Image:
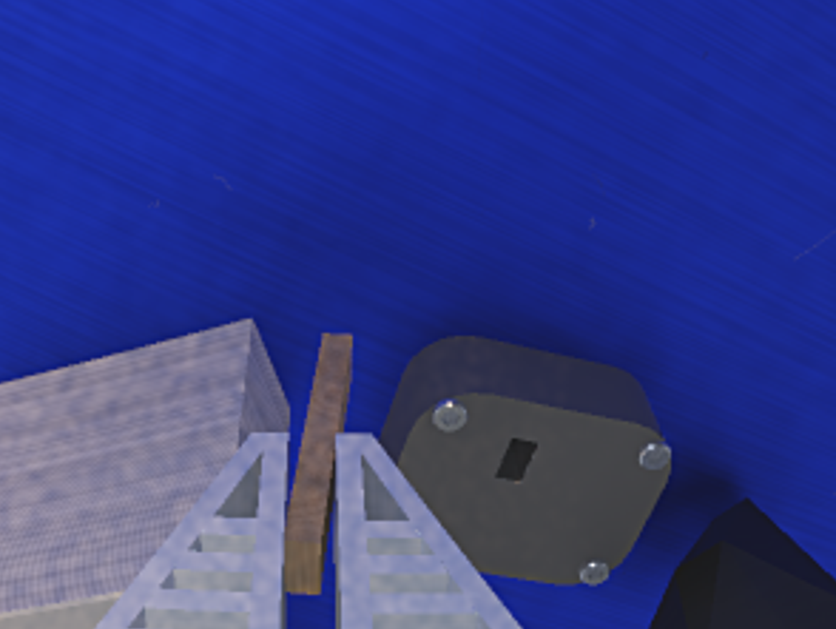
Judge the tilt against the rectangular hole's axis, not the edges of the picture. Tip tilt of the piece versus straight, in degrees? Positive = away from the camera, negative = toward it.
+1.8°

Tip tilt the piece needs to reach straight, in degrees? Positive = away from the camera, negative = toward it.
-1.8°

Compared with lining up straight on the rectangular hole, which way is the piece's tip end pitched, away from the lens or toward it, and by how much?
Away from the lens, 1.8°

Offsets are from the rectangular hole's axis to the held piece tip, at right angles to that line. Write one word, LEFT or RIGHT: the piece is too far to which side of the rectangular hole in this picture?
LEFT

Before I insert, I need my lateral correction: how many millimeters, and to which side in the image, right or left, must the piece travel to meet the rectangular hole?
28 mm, right

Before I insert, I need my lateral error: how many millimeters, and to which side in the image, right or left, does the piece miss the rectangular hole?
28 mm, left

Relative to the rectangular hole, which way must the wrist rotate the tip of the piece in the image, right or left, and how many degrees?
Left, 5.2 degrees

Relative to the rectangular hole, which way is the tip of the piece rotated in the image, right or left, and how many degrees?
Right, 5.2 degrees

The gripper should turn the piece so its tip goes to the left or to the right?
So the tip goes to the left.

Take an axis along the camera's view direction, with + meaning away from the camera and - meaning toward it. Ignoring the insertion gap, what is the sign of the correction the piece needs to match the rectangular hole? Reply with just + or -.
+

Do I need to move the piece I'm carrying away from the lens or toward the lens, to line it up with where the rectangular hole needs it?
I need to move it away from the lens.

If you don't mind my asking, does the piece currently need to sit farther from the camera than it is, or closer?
farther

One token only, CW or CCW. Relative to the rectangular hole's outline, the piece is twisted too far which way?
CCW

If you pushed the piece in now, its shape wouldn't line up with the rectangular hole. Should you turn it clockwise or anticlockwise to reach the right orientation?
Turn it clockwise.
